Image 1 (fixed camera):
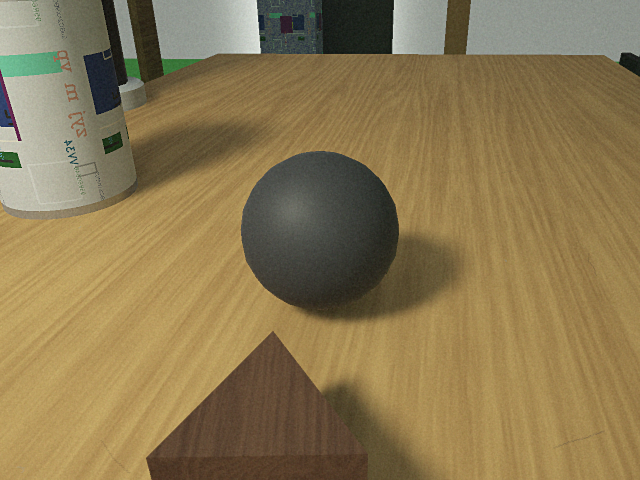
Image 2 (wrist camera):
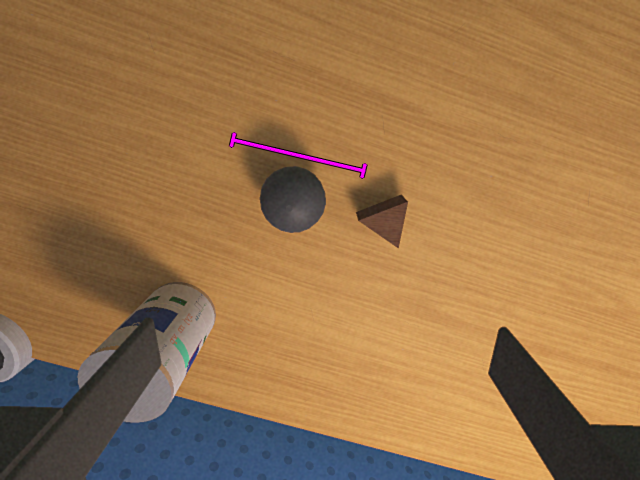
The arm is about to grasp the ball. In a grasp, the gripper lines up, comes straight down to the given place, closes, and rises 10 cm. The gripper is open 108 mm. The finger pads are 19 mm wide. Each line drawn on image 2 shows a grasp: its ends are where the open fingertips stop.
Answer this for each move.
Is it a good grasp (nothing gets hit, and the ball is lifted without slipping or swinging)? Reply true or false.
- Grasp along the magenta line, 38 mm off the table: false
